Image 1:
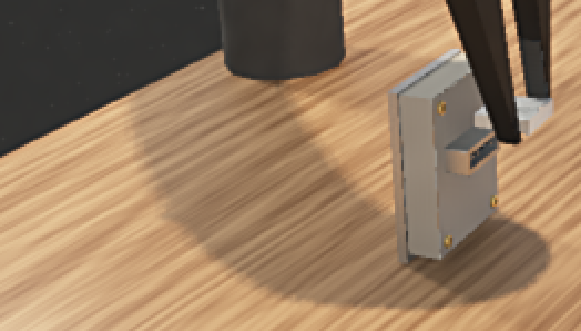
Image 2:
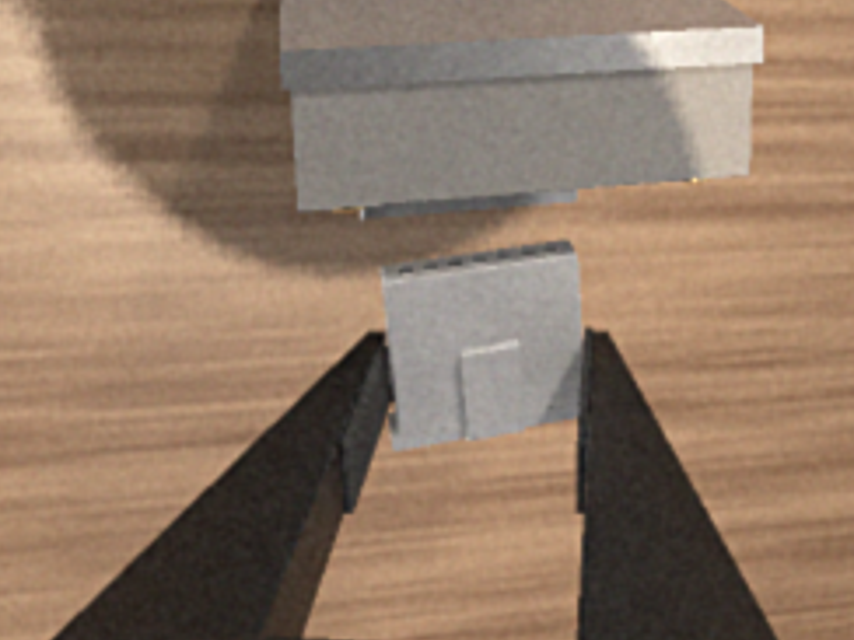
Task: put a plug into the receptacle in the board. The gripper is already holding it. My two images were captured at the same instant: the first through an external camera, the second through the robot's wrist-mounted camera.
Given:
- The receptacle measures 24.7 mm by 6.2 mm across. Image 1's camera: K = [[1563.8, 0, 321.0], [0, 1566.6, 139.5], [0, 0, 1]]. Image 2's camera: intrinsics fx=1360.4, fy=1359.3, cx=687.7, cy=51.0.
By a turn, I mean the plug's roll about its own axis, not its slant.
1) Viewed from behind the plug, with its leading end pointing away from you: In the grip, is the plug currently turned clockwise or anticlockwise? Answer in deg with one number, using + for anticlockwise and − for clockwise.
-14.3

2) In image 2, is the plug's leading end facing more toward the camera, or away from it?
Toward

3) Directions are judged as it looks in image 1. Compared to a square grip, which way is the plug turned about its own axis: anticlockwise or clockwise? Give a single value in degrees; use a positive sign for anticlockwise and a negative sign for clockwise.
-14.3
